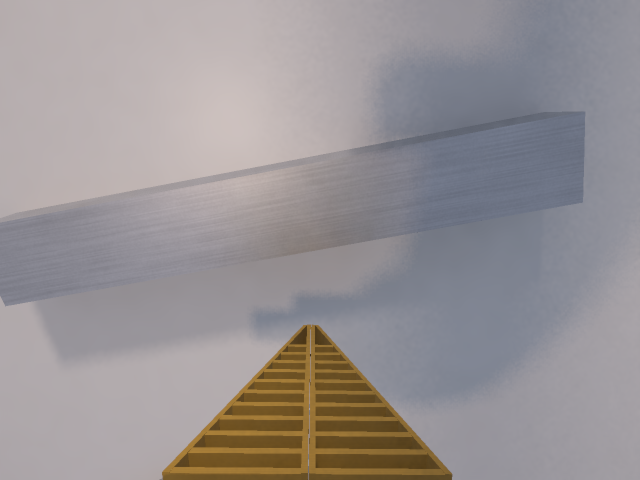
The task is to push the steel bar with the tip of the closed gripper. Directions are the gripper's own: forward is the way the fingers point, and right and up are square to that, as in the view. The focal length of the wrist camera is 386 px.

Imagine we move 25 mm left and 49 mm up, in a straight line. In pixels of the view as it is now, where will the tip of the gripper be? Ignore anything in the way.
(251, 229)

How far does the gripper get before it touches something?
About 36 mm
